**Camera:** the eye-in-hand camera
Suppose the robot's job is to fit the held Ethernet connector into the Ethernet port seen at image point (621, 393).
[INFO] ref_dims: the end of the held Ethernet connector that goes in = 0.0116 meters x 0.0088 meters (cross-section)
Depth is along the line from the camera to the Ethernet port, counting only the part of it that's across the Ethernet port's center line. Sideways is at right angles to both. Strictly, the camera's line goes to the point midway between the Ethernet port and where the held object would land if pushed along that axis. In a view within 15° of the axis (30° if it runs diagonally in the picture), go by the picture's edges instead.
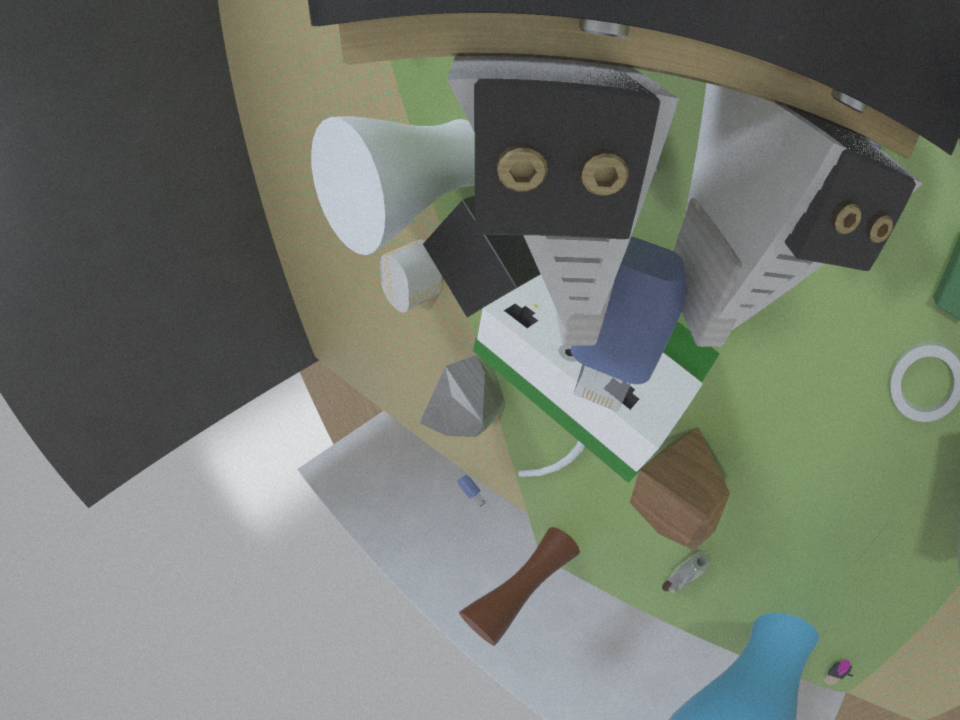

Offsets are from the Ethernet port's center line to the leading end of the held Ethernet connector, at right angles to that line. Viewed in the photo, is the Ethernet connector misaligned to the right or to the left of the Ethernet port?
Left

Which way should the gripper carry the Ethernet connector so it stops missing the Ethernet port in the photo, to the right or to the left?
It should carry it to the right.

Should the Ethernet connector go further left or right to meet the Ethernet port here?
right

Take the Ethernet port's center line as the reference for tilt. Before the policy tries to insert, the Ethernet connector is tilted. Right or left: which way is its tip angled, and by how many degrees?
Right, 5 degrees

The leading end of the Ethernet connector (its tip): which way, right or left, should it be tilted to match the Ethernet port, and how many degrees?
Left, 5°

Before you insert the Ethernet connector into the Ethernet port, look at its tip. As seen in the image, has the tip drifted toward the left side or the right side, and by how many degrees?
The right side, 5 degrees

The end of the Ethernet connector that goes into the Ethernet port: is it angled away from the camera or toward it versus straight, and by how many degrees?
Away from the camera, 5°

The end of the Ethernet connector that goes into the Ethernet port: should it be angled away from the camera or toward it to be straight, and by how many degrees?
Toward the camera, 5°

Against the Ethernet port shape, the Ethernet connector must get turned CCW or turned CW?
CW

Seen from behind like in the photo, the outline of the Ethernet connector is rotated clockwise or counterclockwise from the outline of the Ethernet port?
counterclockwise

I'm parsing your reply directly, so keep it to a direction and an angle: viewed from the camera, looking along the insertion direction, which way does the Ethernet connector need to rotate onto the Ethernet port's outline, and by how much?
clockwise 17°

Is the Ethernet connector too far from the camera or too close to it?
Too close to the camera, by 31 mm.

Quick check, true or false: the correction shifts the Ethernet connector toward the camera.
False
